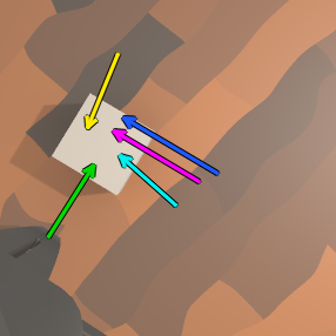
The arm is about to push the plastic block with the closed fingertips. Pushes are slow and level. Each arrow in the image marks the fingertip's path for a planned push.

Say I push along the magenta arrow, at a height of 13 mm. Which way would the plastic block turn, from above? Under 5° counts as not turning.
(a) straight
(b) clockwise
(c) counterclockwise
c
